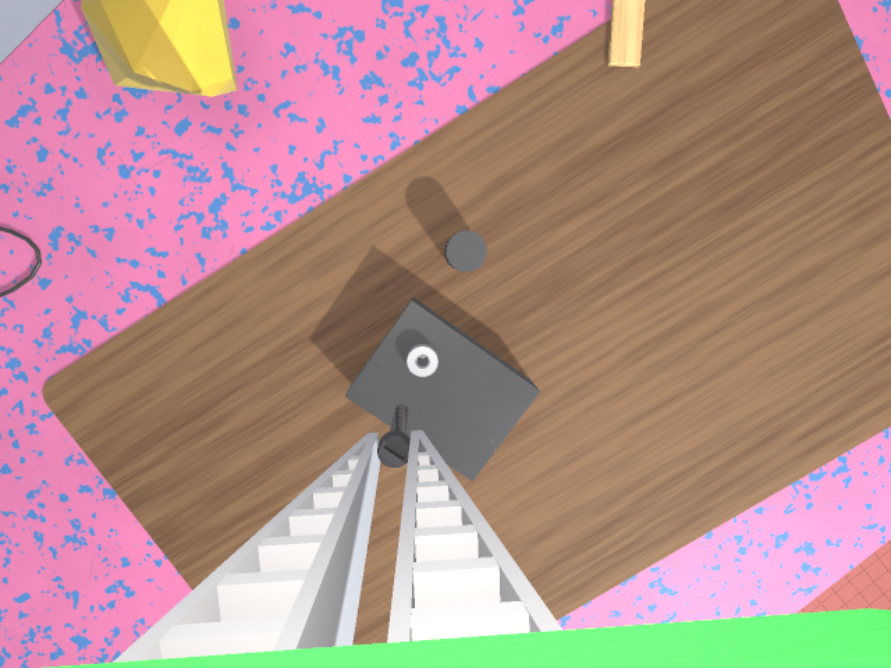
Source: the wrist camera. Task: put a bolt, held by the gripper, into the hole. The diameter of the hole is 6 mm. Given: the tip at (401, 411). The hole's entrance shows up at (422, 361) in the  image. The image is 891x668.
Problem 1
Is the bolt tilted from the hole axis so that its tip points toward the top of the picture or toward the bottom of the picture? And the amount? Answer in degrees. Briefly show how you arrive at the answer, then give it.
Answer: Tip at (401, 411)
30 mm back along its center line: (396, 441)
If it were straight, that would be at (397, 441)
The difference has a component of 0.0 px toward the bottom of the picture
At about 3.27 px/mm, that's 0.0 / 3.27 = 0.0 mm
Its rear end leans asin(0.0 / 30) = 0° that way
Answer: 0°
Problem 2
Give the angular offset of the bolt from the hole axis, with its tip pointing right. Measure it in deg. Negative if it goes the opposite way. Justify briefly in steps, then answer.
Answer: Tip at (401, 411)
30 mm back along its center line: (396, 441)
If it were straight, that would be at (397, 441)
The difference has a component of 0.9 px left
At about 3.43 px/mm, that's 0.9 / 3.43 = 0.3 mm
Its rear end leans asin(0.3 / 30) = 1° that way, so its tip points right
Answer: 1
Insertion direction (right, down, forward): [-0.04, -0.15, 0.99]
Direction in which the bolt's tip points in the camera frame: [-0.03, -0.15, 0.99]
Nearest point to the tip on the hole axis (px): (421, 410)
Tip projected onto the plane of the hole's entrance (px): (409, 362)
